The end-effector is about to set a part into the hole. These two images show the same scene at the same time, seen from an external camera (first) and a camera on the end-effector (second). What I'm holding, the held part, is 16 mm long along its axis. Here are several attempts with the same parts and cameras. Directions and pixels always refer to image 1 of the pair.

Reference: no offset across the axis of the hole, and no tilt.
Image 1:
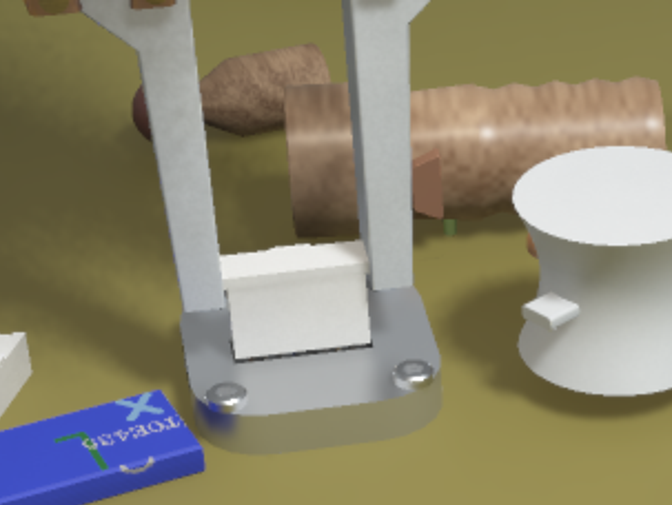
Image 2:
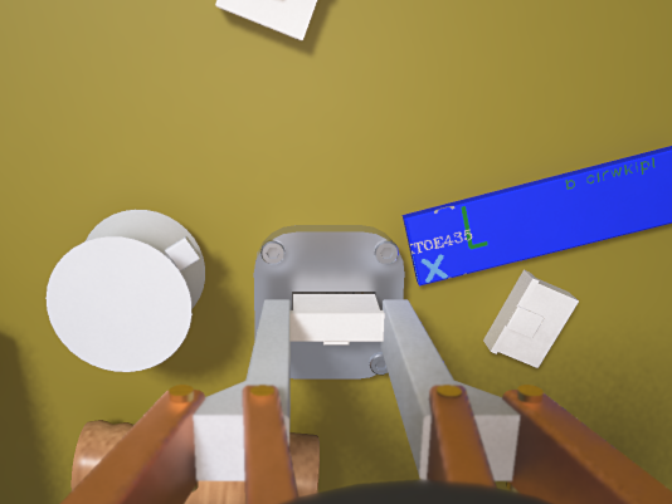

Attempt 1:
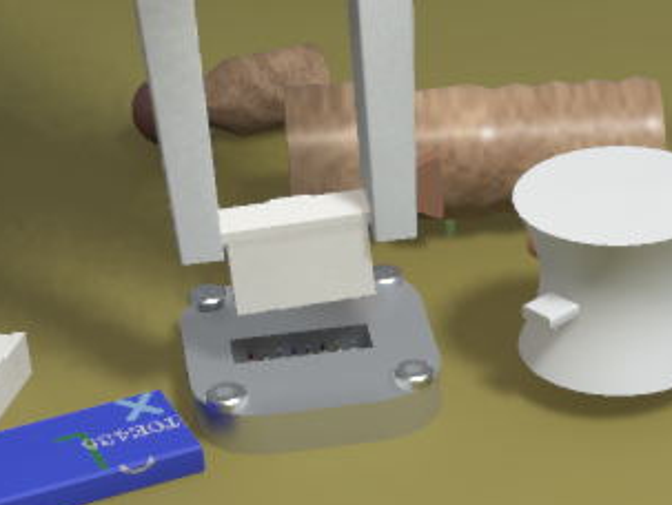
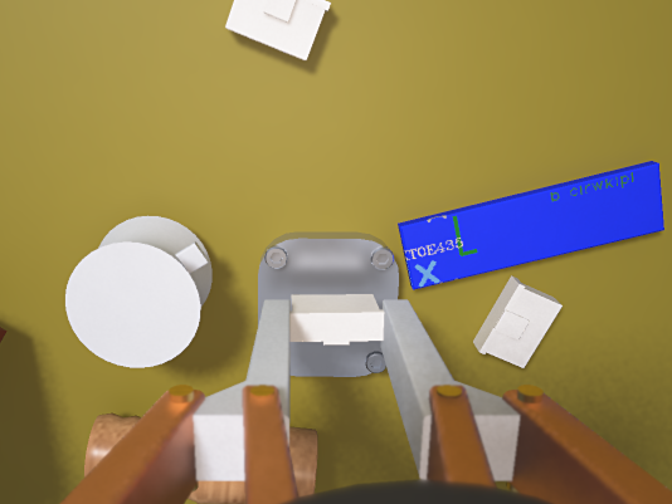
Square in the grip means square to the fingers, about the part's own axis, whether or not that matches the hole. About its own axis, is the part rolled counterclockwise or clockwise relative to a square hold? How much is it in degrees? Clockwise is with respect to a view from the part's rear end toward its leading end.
0°
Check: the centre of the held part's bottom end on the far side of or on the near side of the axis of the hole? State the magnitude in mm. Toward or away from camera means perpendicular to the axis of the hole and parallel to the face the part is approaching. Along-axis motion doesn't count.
near side, 4.8 mm
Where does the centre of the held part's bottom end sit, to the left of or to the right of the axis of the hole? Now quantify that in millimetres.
right, 1.3 mm
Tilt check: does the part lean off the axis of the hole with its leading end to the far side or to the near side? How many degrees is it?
far side, 1°
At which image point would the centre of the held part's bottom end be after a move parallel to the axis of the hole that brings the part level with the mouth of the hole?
(310, 357)

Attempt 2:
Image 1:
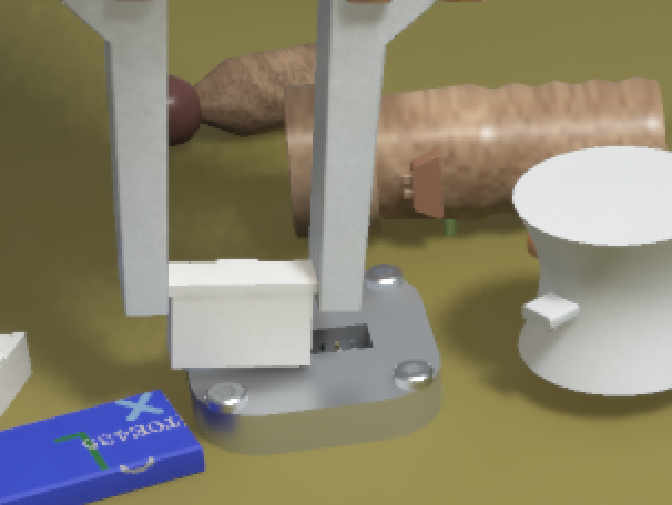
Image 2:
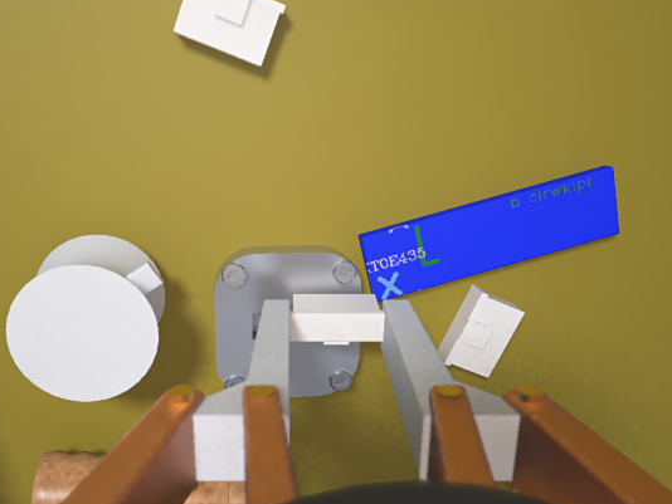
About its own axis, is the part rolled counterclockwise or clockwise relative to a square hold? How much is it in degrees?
0°
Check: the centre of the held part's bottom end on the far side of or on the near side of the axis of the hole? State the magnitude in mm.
near side, 7.0 mm
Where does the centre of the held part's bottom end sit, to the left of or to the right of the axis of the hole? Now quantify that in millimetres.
left, 10.6 mm
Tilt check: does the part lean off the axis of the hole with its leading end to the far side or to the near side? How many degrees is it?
near side, 1°
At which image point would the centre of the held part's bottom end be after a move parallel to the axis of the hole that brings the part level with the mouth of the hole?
(240, 370)

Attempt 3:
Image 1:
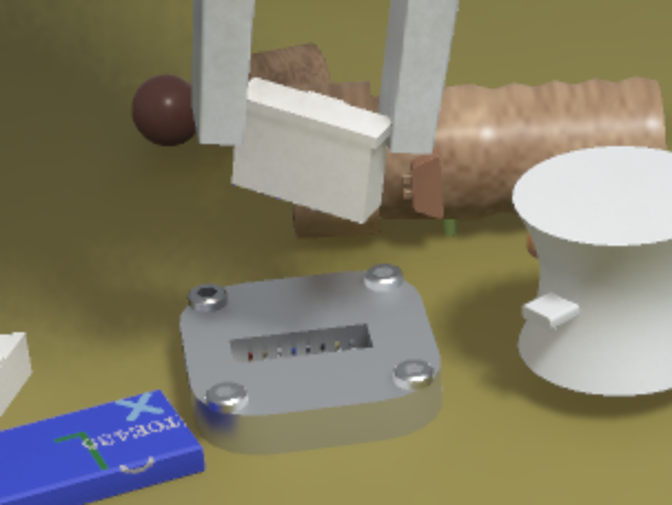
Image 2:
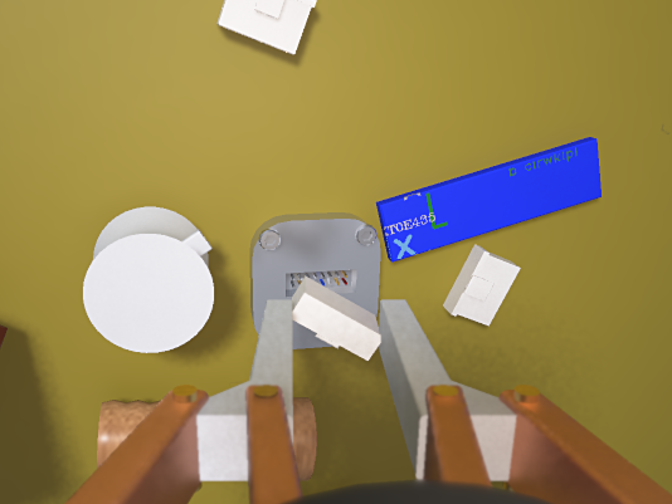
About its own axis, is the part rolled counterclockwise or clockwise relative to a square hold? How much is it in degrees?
clockwise, 31°
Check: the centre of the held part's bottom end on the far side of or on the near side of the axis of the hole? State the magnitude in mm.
near side, 4.4 mm
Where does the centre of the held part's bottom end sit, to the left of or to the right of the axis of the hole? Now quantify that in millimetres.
right, 3.2 mm
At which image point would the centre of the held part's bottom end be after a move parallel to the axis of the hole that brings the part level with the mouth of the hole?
(321, 355)

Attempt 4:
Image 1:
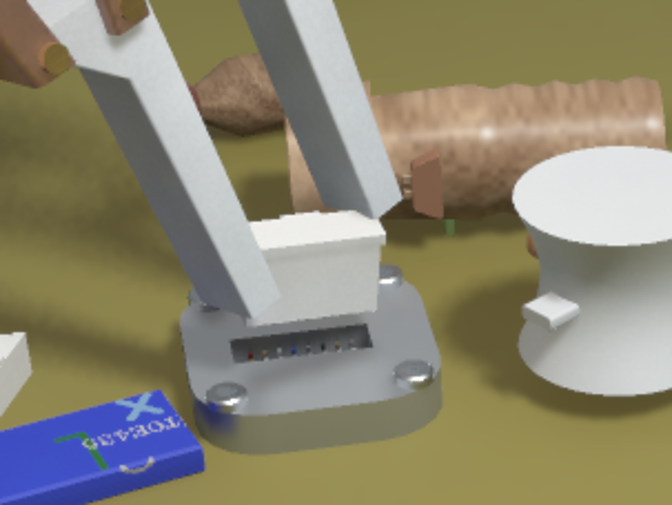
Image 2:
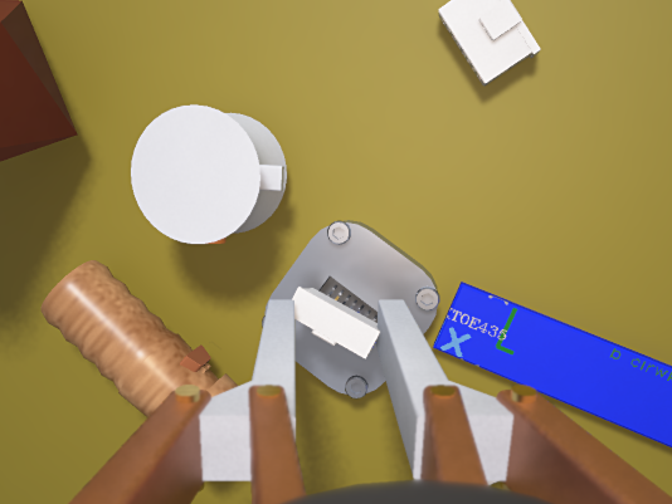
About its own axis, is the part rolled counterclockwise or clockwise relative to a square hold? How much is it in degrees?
clockwise, 28°
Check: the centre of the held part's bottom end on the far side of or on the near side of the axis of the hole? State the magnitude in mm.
far side, 2.6 mm
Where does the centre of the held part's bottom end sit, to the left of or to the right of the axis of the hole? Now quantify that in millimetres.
right, 1.3 mm
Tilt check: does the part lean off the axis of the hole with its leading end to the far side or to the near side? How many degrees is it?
far side, 6°
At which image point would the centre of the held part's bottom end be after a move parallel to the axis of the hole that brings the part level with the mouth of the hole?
(308, 335)

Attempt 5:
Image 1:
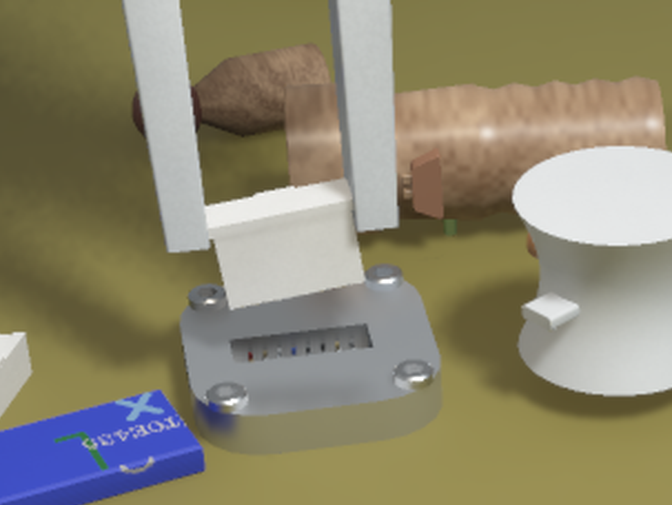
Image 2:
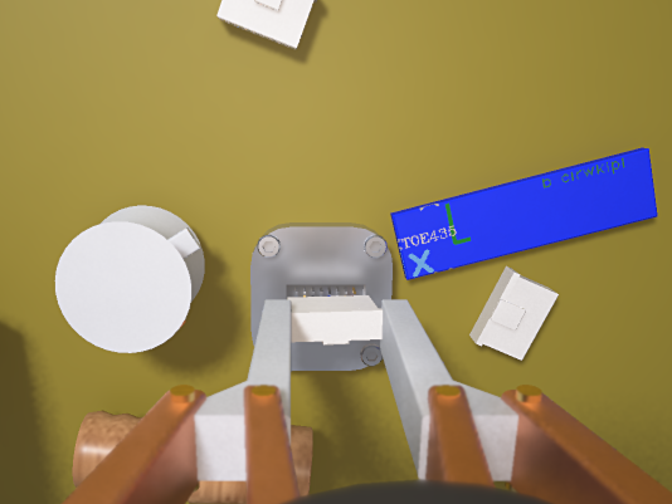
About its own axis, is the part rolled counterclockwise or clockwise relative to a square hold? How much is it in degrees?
0°
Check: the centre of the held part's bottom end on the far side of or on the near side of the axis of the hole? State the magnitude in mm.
0.0 mm
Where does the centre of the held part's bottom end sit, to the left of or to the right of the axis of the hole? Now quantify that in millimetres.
0.0 mm
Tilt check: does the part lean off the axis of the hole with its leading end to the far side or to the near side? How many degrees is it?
0°
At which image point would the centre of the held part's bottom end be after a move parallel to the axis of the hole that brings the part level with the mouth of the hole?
(301, 343)
